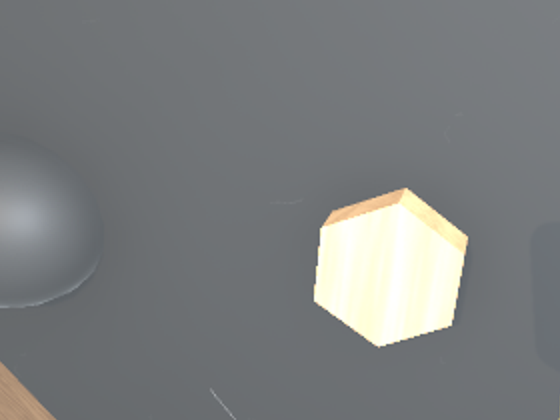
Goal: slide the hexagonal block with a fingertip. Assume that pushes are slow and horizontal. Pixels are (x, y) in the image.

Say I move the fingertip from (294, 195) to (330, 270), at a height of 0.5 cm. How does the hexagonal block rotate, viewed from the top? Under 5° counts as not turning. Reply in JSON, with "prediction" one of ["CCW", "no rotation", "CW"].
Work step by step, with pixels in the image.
In the image, it goes mostly down.
The center of mass is at (391, 268). Projected to the push's height, it's at (393, 264).
The push's line passes left of the center of mass.
Pushing down, left of the center of mass, turns it counterclockwise.
Answer: {"prediction": "CCW"}
